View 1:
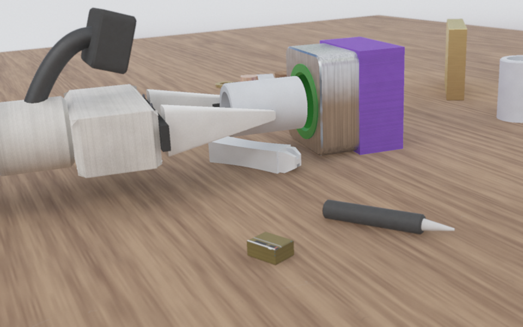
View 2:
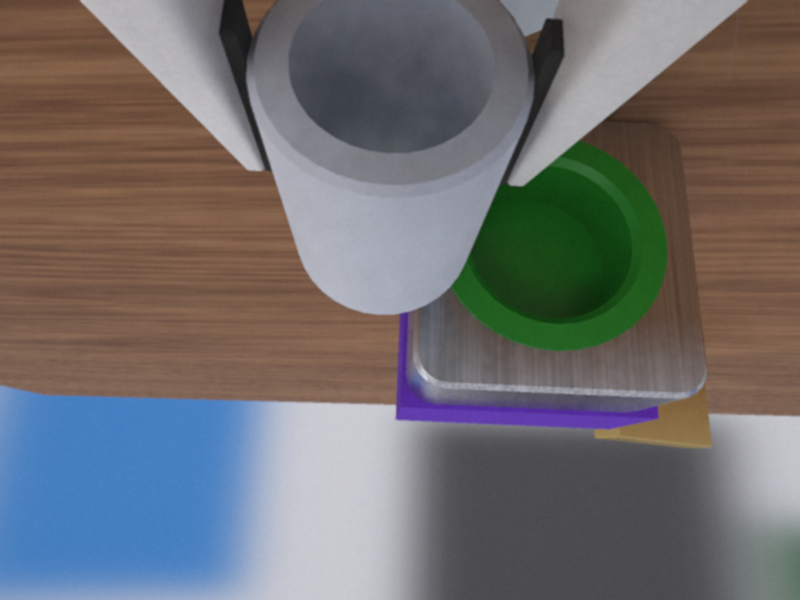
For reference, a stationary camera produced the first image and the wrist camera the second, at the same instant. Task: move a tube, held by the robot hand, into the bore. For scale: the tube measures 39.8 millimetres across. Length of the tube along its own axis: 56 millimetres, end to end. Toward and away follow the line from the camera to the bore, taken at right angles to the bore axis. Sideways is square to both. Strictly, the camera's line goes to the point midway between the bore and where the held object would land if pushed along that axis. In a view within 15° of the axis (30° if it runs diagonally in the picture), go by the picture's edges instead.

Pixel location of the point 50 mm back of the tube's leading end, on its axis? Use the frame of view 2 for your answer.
(390, 91)
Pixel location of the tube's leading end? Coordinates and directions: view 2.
(383, 231)
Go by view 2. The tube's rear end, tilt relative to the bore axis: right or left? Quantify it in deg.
right, 0.1°
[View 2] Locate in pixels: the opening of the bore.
(552, 235)
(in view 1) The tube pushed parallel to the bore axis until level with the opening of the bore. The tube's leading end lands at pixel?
(323, 99)
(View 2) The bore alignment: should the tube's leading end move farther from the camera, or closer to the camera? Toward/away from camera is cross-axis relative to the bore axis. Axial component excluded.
farther
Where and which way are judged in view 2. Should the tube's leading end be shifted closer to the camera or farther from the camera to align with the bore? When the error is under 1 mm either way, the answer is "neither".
farther
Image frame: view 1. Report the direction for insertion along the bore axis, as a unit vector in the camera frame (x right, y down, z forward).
[0.95, -0.14, 0.29]
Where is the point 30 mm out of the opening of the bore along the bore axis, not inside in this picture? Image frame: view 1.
(268, 105)
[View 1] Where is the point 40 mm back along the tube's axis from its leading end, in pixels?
(247, 108)
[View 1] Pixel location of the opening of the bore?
(302, 101)
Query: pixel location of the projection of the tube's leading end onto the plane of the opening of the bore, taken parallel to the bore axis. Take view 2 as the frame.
(382, 264)
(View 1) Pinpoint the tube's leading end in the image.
(297, 102)
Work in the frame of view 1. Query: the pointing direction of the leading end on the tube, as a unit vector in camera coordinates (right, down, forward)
[0.95, -0.14, 0.29]
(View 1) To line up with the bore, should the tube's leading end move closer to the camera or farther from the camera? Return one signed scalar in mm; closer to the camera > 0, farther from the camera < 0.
-47.0
